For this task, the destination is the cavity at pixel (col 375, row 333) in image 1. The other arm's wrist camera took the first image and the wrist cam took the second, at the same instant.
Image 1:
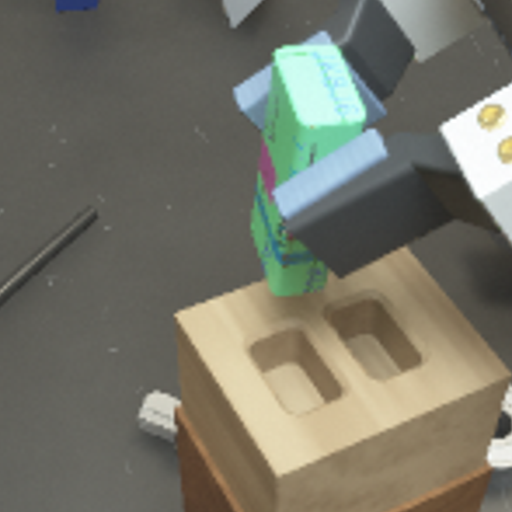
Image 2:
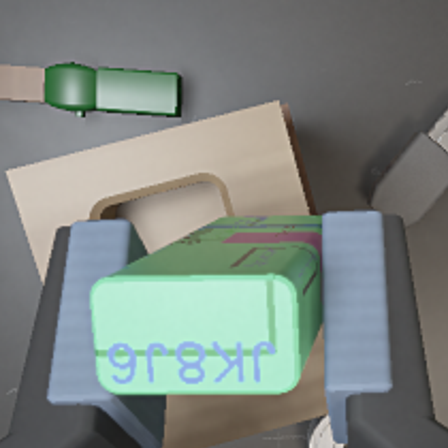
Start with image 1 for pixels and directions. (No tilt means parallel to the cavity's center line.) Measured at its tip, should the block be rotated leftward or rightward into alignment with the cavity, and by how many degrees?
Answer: Rightward, 5°
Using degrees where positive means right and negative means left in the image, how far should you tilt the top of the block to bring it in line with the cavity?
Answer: -5°
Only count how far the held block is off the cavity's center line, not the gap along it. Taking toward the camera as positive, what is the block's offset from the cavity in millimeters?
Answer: -8.6 mm
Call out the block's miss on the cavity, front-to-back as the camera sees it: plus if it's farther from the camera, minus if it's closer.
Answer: +8.6 mm
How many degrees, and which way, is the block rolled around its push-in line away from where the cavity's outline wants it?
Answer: 13° clockwise.
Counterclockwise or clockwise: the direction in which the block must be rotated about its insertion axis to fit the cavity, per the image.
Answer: counterclockwise
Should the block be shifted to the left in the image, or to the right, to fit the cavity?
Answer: It should be shifted to the right.
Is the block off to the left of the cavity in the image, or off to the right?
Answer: It's off to the left.
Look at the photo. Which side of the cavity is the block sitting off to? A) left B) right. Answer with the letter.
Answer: A
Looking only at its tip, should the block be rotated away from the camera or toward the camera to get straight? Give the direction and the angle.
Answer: Toward the camera, 7°
